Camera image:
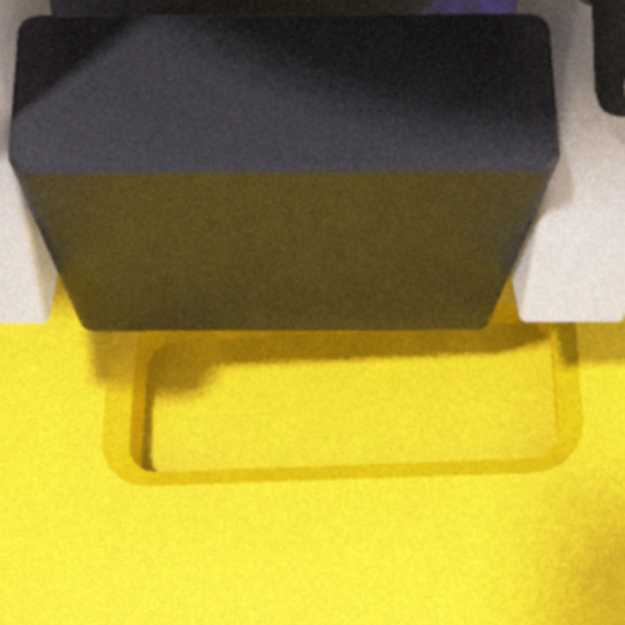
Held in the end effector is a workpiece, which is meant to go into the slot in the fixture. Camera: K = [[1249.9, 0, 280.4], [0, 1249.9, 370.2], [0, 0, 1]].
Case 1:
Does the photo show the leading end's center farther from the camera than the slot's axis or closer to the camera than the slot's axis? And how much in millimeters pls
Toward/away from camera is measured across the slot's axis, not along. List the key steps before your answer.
Leading end at [284, 268], slot at [335, 379]
Gap along the axis ≈ 5.3 mm
Pushed straight in, it lands at [293, 294]
Its miss has a component of 94.4 px farther from the camera
Scale that way ≈ 9.79 px/mm
Offset = 94.4 / 9.79 = 9.6 mm
Answer: Farther, 9.6 mm

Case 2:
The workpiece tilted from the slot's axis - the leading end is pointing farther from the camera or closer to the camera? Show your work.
Leading end at [284, 268]
30 mm back along its center line: [283, 91]
If it were straight, that would be at [210, 70]
The difference has a component of 41.1 px closer to the camera
At about 12.07 px/mm, that's 41.1 / 12.07 = 3.4 mm
Its back end leans asin(3.4 / 30) = 7° that way, so its leading end points farther from the camera
Answer: Farther

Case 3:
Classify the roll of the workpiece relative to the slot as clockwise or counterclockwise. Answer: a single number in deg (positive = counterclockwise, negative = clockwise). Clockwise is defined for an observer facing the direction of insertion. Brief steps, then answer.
Across its leading end, its midline runs from [81, 269] to [486, 268]
Matched to the slot, that would run from [82, 266] to [487, 270]
So it's rolled about 1° counterclockwise
Answer: 1

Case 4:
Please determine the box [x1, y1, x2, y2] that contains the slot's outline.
[120, 292, 561, 466]

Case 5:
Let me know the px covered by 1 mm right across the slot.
11.0

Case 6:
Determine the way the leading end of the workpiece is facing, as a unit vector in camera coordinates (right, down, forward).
[0.00, 0.32, 0.95]
